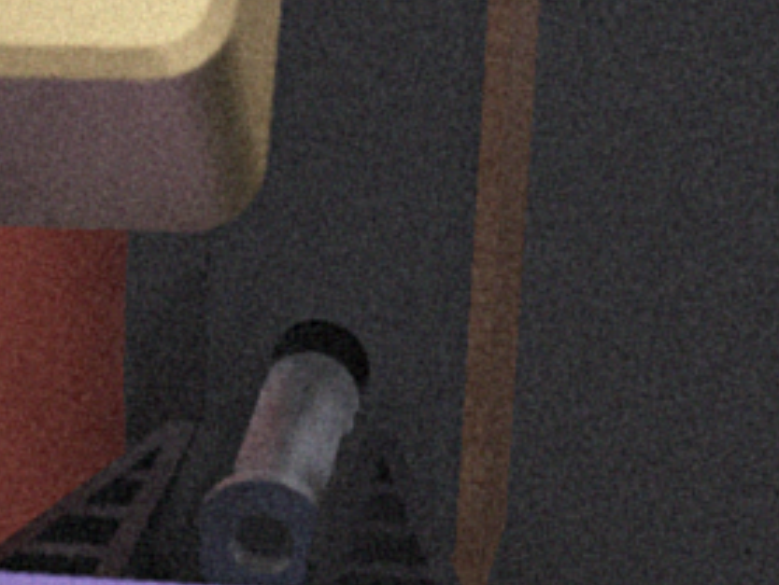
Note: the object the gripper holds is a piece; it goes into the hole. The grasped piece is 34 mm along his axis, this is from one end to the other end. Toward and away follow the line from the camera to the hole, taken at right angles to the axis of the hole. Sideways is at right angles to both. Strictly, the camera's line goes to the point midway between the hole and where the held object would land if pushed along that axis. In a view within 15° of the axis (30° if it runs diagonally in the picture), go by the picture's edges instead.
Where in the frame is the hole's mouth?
(320, 365)

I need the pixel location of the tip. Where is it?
(310, 395)

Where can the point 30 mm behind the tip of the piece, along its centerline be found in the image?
(268, 526)

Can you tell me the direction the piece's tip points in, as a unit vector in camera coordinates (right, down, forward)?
[0.22, -0.27, 0.94]

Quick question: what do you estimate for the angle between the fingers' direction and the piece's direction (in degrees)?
0 degrees

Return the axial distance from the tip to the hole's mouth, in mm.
5.0 mm

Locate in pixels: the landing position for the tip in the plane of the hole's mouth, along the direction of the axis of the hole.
(320, 376)

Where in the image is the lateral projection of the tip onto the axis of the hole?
(311, 384)

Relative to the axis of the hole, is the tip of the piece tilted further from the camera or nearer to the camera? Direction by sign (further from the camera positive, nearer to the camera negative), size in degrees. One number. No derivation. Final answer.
+1

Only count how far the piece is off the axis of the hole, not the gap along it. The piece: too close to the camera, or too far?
Too far

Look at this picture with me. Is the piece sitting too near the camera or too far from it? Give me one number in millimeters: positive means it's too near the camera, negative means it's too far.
-1.2 mm

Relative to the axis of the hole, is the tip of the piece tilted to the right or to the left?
left

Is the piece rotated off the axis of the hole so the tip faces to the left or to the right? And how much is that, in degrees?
left, 4 degrees

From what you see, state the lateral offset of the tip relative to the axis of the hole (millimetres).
1.2 mm
